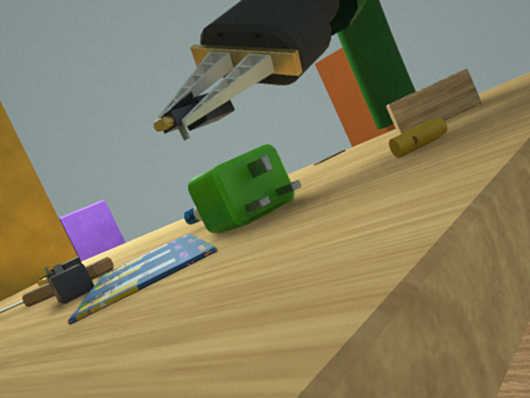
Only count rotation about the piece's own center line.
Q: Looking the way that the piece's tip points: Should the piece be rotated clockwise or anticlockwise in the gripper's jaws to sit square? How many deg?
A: 29° anticlockwise
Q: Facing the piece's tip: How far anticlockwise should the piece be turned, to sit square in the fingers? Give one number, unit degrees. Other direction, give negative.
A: -29
